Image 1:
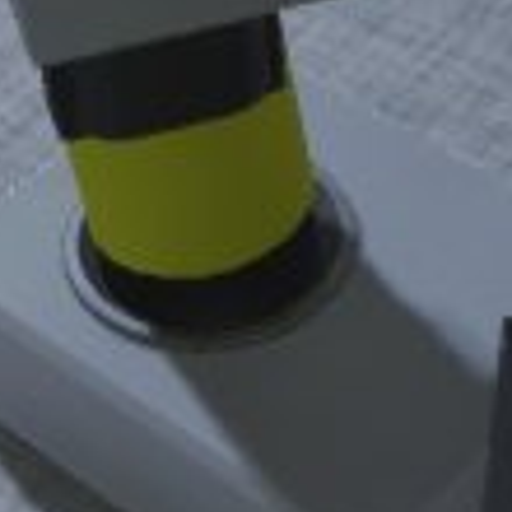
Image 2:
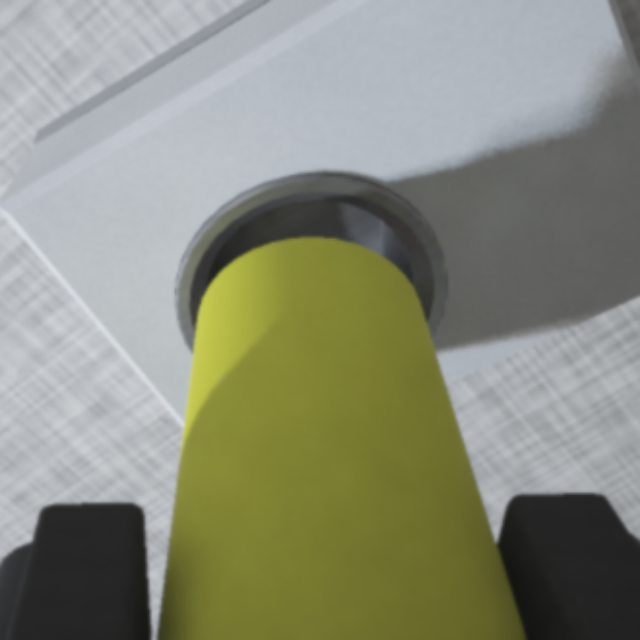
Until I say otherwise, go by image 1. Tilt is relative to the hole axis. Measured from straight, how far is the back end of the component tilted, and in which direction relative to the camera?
3°, away from the camera
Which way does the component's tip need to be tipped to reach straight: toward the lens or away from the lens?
Away from the lens, by 3°.
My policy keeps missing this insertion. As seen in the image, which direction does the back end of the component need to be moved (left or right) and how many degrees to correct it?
Right, 6 degrees
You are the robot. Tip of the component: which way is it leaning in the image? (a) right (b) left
a
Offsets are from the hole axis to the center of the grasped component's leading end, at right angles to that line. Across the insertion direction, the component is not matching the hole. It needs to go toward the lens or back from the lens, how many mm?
Toward the lens, 0.9 mm.
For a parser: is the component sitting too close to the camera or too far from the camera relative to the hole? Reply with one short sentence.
It is too far from the camera.
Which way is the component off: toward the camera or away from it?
Away from the camera, 0.9 mm.
